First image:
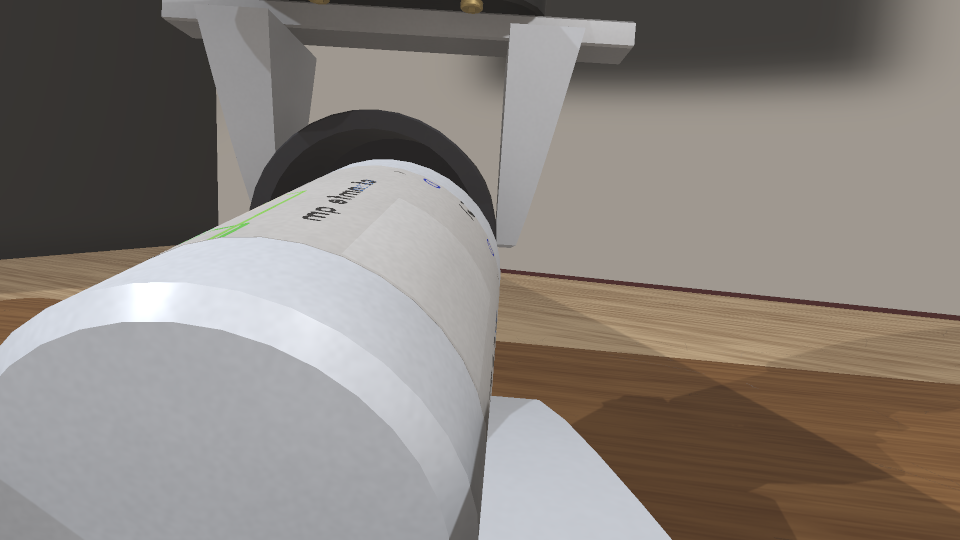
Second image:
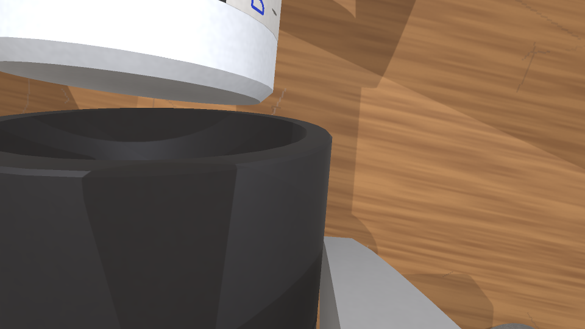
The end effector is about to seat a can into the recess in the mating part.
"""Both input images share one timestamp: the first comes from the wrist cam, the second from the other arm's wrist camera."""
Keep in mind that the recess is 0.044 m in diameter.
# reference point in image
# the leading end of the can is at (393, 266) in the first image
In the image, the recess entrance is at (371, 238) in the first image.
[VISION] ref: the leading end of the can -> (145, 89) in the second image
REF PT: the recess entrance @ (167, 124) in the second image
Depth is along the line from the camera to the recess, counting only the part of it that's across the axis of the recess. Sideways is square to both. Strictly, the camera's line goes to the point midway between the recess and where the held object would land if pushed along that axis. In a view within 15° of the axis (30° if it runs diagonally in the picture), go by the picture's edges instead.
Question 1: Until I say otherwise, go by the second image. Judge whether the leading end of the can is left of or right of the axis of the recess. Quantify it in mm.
3.0 mm left

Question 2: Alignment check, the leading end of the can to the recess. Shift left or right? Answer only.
right

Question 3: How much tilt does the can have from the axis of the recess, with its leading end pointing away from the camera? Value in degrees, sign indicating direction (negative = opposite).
-7.9

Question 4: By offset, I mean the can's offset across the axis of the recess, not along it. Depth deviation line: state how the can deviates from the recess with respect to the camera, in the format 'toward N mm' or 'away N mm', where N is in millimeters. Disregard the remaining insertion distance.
away 6.6 mm

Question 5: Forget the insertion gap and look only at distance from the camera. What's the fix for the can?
Move it toward the camera.
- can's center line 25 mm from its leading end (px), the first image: (356, 320)
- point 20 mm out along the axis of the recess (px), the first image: (344, 252)
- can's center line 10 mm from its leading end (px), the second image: (148, 28)
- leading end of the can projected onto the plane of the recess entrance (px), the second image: (146, 118)
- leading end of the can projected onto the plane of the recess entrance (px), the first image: (397, 262)
